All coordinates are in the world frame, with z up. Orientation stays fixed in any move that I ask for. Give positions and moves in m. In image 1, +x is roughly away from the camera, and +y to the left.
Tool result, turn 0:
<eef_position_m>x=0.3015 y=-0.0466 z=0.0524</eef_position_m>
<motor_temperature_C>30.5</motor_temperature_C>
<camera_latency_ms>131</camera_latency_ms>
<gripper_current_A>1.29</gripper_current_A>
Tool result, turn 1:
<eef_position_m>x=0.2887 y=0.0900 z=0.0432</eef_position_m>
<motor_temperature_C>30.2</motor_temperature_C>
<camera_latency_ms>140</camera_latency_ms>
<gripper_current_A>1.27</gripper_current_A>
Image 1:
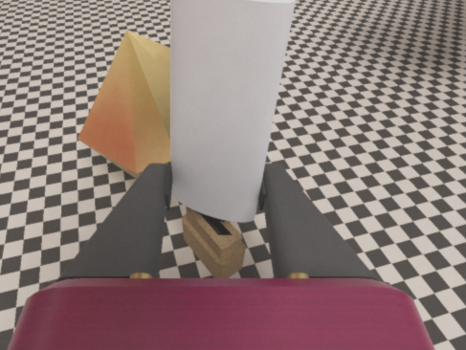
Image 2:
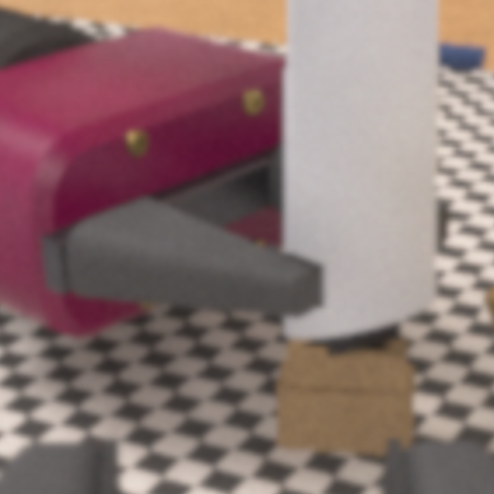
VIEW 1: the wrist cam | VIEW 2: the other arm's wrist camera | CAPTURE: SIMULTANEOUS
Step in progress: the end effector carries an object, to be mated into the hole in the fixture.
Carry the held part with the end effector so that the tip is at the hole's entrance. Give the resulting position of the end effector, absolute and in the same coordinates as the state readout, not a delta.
x=0.2856 y=0.0894 z=0.0427

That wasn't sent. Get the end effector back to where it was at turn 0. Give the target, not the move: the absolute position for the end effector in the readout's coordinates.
x=0.3015 y=-0.0466 z=0.0524

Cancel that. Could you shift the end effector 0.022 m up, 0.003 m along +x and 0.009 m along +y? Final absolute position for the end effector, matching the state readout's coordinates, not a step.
x=0.2917 y=0.0990 z=0.0652
